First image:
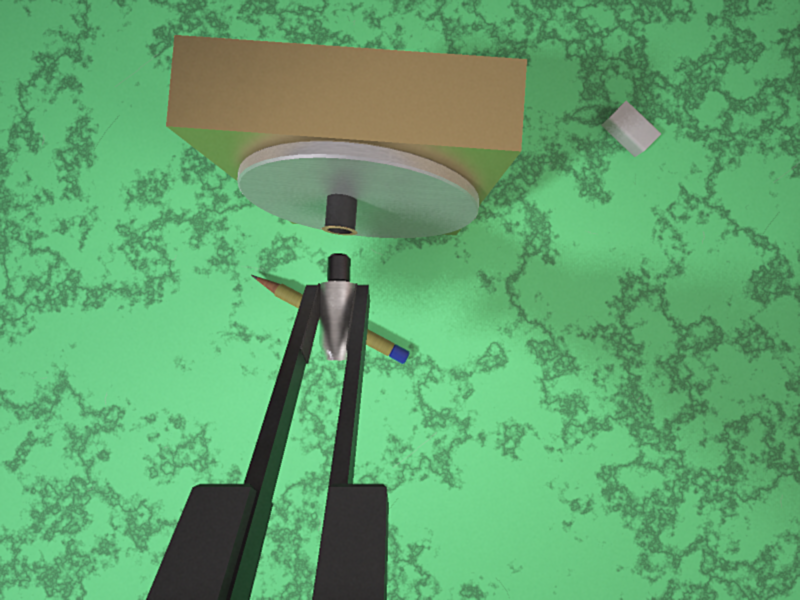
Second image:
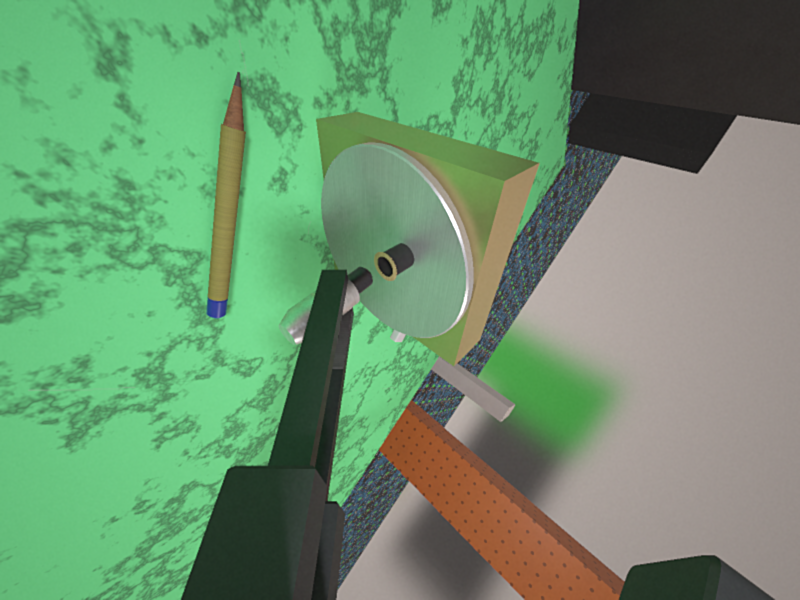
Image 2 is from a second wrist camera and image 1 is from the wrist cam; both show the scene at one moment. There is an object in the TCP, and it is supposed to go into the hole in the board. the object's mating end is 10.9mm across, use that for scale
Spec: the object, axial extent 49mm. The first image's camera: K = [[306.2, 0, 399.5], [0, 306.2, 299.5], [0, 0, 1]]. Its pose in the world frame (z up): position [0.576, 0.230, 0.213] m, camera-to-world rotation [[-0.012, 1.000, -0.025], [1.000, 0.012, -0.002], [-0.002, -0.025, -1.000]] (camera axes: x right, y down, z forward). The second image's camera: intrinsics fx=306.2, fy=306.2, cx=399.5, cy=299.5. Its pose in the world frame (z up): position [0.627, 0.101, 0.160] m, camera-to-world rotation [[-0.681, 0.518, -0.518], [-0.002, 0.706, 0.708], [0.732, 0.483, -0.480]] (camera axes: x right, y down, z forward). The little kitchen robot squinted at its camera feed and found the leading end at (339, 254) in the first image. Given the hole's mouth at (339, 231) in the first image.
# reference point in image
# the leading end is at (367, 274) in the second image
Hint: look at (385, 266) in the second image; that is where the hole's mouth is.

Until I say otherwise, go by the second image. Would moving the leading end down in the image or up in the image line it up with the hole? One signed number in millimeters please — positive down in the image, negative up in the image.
1
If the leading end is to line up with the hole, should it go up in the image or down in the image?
Down
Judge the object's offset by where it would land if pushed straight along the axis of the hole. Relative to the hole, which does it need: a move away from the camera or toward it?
toward
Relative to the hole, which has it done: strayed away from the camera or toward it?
away
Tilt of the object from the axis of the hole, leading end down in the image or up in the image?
Up
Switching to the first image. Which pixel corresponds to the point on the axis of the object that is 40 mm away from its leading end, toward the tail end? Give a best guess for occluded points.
(337, 339)
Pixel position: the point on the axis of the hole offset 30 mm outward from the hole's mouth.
(334, 294)
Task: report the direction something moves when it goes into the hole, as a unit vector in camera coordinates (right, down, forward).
[0.07, -1.00, 0.02]
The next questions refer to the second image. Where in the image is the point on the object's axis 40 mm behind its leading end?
(304, 322)
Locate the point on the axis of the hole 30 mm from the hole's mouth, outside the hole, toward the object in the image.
(339, 293)
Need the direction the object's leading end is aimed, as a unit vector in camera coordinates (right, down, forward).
[0.62, -0.56, 0.54]
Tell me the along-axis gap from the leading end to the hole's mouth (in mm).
11 mm
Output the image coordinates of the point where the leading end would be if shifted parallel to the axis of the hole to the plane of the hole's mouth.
(382, 265)
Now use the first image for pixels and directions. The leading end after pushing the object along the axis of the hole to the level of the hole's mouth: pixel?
(341, 232)
